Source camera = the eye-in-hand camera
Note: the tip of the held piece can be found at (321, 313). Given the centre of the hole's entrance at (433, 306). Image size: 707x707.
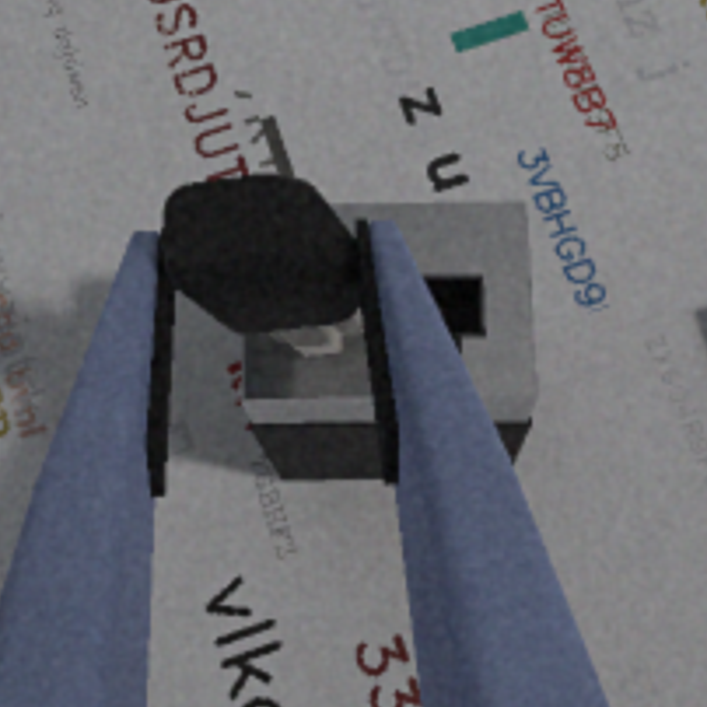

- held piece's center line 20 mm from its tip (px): (279, 271)
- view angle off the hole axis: 14 degrees
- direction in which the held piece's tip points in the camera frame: [0.25, 0.39, 0.89]
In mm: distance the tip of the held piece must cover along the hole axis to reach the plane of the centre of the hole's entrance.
Unclear when looking along the axis: probably 0 to 10 mm. A side view would help.
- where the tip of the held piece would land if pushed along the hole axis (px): (323, 319)
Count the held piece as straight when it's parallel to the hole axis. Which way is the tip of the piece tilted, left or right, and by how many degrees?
Right, 11 degrees
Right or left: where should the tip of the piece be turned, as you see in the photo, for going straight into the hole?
left
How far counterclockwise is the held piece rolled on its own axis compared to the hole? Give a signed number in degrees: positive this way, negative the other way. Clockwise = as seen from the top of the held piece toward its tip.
3
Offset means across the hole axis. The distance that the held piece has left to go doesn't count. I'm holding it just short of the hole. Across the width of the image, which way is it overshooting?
To the left.
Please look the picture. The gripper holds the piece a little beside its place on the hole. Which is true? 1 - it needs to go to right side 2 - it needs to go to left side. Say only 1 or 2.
1
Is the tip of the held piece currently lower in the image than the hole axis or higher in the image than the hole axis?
lower
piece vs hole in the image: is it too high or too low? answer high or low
low
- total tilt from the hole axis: 11 degrees
